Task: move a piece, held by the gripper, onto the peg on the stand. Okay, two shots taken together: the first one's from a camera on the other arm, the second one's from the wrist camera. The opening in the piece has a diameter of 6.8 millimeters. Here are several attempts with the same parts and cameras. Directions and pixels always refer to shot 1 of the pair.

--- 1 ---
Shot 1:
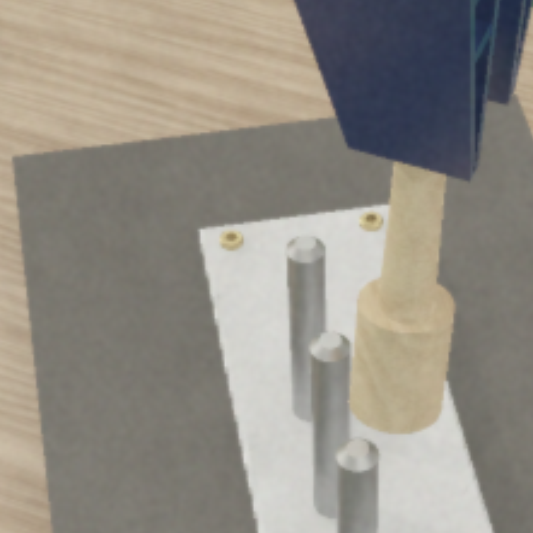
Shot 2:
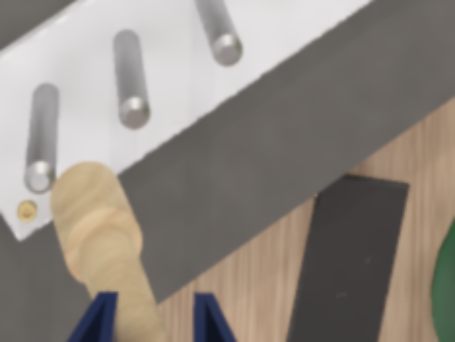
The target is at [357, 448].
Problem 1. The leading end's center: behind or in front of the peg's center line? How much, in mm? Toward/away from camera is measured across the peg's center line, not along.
behind, 7 mm

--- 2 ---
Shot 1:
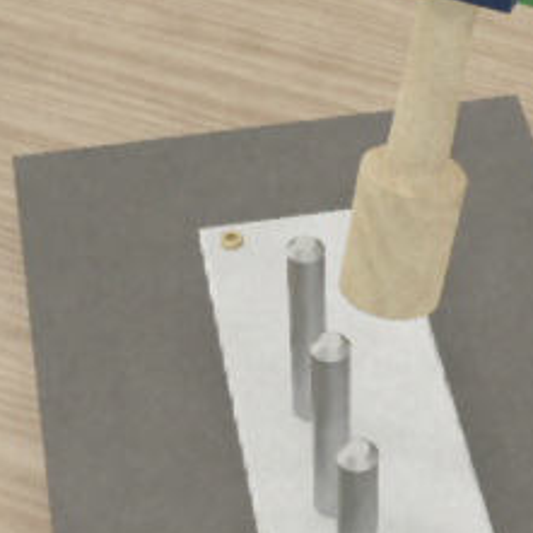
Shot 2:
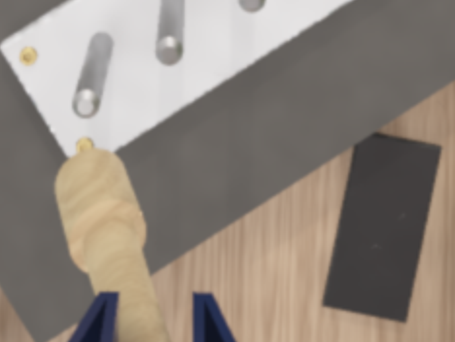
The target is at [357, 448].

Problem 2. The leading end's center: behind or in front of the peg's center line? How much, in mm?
behind, 3 mm

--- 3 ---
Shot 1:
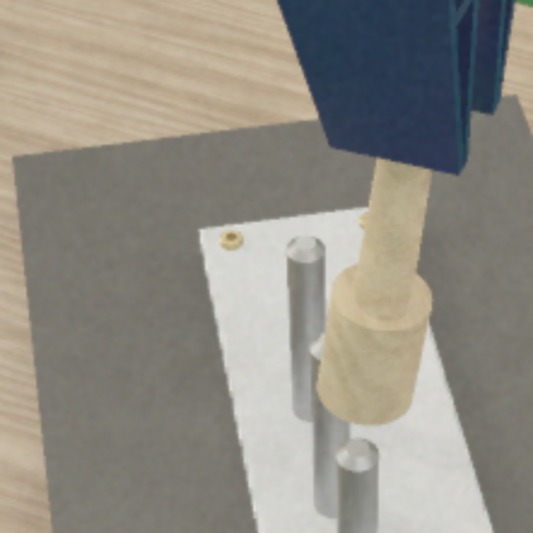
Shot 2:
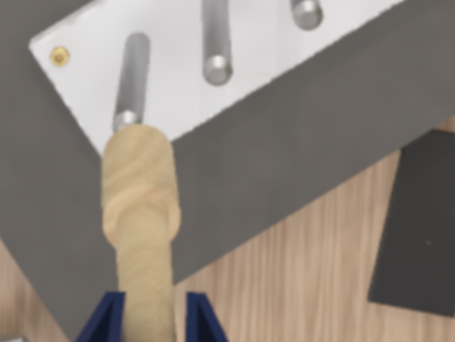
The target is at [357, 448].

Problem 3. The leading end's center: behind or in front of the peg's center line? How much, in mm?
behind, 2 mm

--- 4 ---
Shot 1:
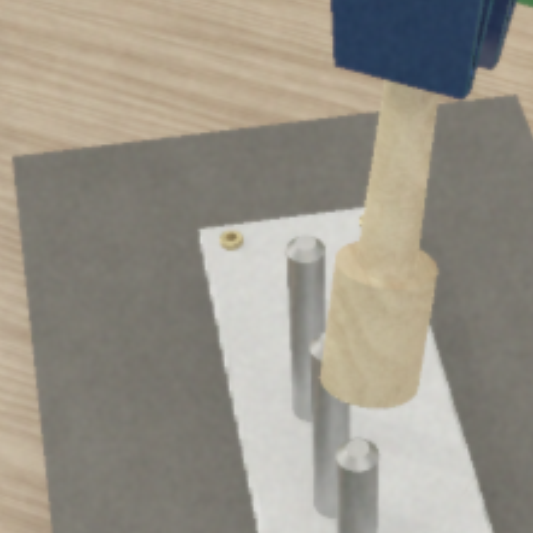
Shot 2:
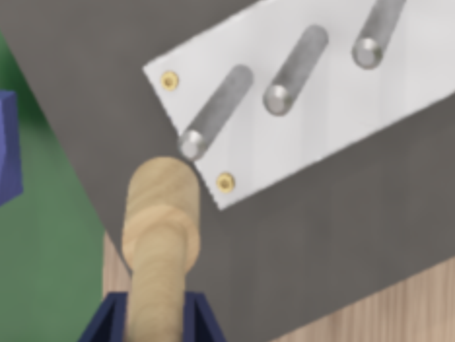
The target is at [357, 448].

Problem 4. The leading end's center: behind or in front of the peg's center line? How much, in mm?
in front, 1 mm

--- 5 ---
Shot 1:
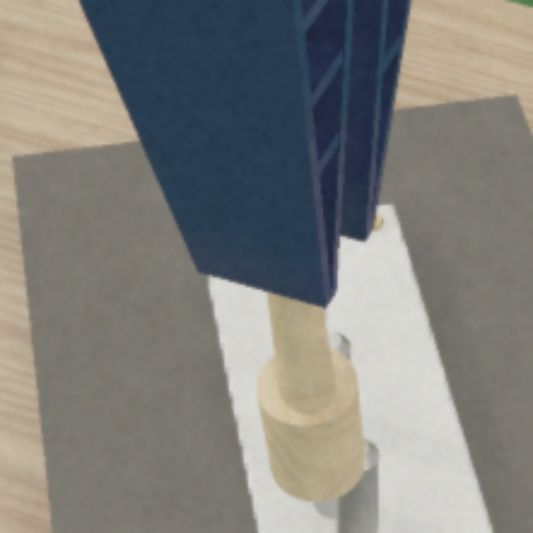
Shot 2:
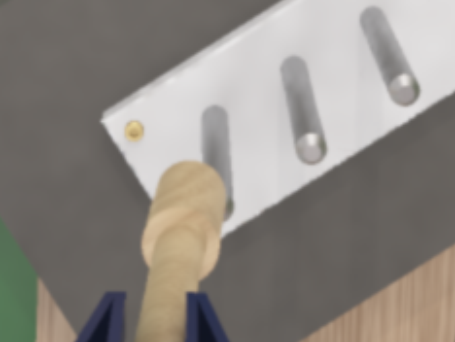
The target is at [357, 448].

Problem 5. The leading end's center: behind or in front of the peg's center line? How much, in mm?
in front, 3 mm
